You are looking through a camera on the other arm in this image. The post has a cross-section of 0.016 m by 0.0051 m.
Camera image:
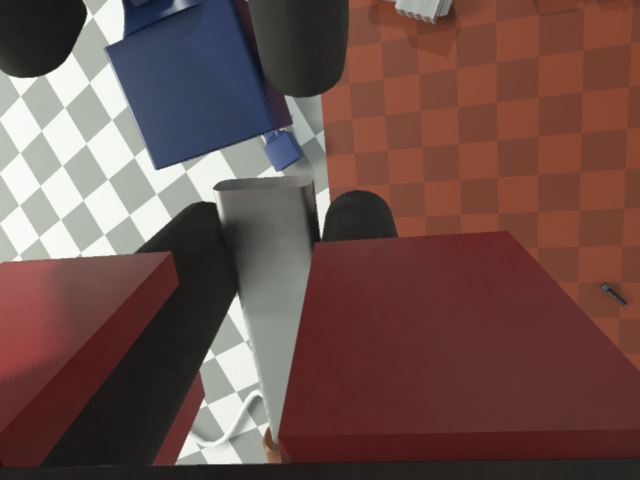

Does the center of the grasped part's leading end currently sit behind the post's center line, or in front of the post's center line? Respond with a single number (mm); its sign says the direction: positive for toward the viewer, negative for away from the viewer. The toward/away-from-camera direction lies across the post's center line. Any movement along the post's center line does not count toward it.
-10.5

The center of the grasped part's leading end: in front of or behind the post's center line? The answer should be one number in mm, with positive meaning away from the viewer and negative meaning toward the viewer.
10.5

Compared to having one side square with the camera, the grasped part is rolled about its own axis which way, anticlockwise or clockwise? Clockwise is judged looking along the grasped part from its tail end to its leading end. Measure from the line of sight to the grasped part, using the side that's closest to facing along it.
Clockwise
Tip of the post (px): (262, 182)
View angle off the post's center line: 70 deg
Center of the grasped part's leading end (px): (226, 147)

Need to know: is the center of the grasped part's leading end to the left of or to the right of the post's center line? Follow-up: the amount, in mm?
Left, 4.7 mm
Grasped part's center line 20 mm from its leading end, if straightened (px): (199, 18)
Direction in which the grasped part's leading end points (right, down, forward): [0.31, 0.92, 0.25]

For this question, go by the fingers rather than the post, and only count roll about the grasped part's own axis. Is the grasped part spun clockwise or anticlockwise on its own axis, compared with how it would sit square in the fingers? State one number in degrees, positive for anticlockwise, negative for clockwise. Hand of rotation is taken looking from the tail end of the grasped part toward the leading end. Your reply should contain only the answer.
-4

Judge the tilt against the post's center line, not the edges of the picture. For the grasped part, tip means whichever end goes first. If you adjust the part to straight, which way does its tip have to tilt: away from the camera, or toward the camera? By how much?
Away from the camera, 15 degrees

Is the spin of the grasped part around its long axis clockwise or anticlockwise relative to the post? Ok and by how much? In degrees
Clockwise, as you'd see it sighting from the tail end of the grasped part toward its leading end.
0 deg
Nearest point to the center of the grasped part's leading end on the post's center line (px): (258, 159)
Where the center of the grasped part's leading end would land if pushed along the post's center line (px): (230, 167)
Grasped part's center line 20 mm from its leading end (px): (181, 27)

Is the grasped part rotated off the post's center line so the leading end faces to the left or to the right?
Right

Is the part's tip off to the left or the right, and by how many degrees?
The right, 9°
